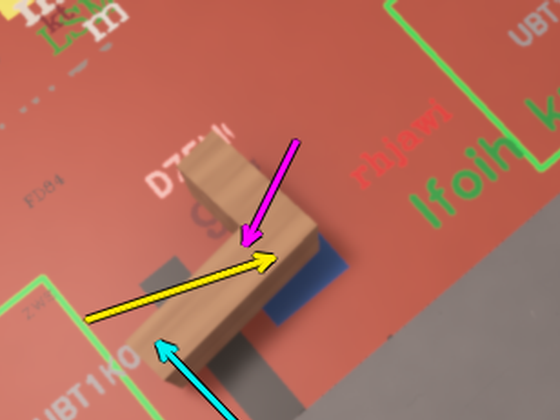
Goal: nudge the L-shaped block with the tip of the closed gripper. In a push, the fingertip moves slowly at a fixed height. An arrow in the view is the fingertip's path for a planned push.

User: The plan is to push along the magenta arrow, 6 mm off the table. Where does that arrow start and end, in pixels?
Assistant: From (296, 142) to (245, 243)

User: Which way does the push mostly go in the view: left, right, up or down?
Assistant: down

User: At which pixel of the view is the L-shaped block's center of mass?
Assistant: (230, 262)

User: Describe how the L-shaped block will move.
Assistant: It slides along with almost no turn.
